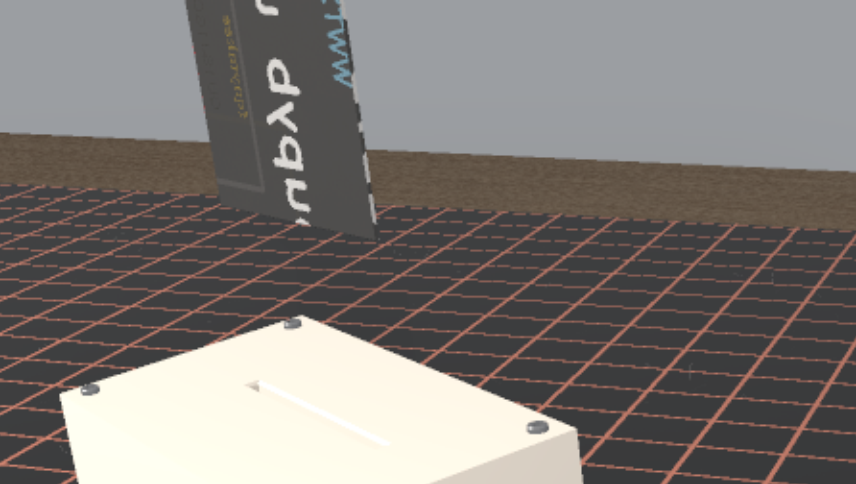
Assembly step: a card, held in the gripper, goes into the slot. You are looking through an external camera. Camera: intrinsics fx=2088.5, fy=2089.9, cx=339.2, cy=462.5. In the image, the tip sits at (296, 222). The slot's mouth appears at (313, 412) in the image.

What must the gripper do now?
Roll the card 7 degrees clockwise, as seen from its back end. Move the card 2.8 mm left and 2.7 mm to the far side. Then slide it straight in.
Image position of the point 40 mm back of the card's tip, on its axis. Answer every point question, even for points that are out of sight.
(264, 25)
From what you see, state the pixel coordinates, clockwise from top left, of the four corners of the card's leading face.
(224, 207), (228, 205), (374, 238), (371, 240)
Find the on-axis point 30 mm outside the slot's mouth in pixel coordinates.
(291, 277)
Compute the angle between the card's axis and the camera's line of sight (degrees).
75 degrees
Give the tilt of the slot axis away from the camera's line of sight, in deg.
70 degrees
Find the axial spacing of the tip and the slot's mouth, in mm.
42.2 mm
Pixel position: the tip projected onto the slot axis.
(282, 221)
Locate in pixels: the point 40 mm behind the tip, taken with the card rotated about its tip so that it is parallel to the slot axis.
(264, 25)
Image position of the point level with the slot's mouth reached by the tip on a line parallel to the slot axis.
(327, 414)
